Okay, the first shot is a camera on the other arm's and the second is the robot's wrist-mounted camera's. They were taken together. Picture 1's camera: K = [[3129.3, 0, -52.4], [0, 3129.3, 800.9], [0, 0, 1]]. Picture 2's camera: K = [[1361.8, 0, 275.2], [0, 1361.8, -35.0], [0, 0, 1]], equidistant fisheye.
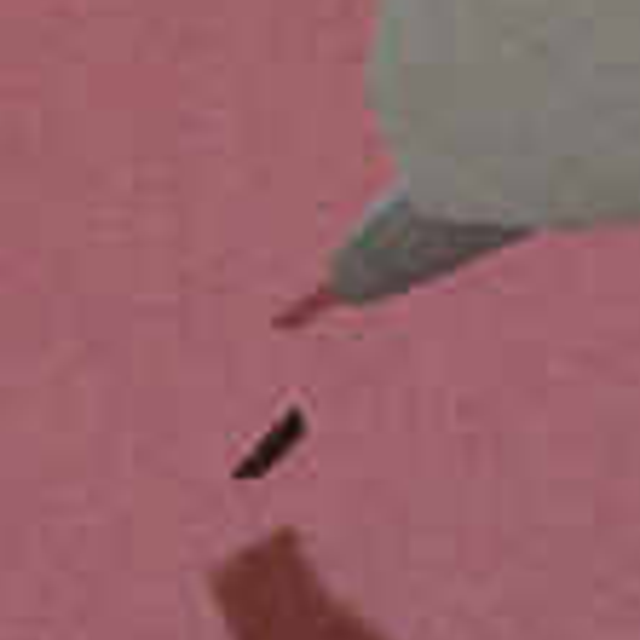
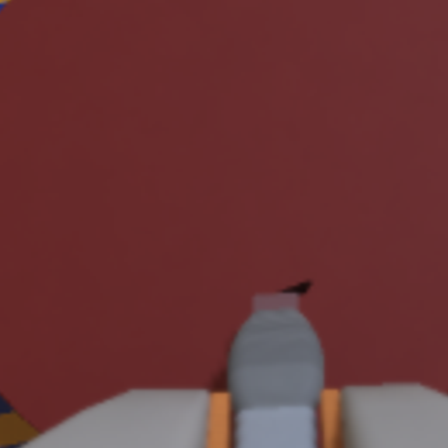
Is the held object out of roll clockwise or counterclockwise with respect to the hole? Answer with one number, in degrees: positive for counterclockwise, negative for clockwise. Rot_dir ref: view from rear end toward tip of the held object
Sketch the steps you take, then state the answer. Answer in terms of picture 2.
Across its tip, its midline runs from (254, 298) to (297, 295)
Matched to the hole, that would run from (255, 304) to (295, 289)
So it's rolled about 18° clockwise
So: -18
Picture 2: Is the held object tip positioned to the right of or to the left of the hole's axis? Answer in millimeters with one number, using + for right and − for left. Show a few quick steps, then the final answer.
Tip at (275, 296), hole at (291, 292)
Gap along the axis ≈ 9.8 mm
Pushed straight in, it lands at (292, 303)
Its miss has a component of 0.8 px right
Scale that way ≈ 9.0 px/mm
Offset = 0.8 / 9.0 = 0.1 mm
So: 0.1
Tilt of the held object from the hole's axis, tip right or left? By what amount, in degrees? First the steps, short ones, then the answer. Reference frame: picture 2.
Tip at (275, 296)
20 mm back along its center line: (275, 390)
If it were straight, that would be at (234, 280)
The difference has a component of 35.5 px right
At about 11.07 px/mm, that's 35.5 / 11.07 = 3.2 mm
Its rear end leans asin(3.2 / 20) = 9° that way, so its tip points left
So: left, 9 deg
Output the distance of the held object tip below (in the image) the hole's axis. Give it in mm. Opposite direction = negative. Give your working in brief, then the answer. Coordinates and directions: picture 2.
Tip at (275, 296), hole at (291, 292)
Gap along the axis ≈ 9.8 mm
Pushed straight in, it lands at (292, 303)
Its miss has a component of 10.6 px toward the bottom of the picture
Scale that way ≈ 9.03 px/mm
Offset = 10.6 / 9.03 = 1.2 mm
So: 1.2
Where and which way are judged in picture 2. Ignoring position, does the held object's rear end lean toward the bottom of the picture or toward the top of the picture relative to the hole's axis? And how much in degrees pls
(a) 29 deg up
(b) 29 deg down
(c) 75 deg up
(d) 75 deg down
b
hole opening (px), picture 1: (273, 448)
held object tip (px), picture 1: (312, 313)
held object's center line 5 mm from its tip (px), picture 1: (374, 271)
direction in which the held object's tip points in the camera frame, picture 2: [0.00, -0.19, 0.98]
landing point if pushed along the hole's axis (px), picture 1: (290, 465)
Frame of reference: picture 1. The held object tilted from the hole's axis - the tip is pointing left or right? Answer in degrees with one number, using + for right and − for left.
-26
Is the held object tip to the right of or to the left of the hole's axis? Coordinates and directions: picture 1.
right
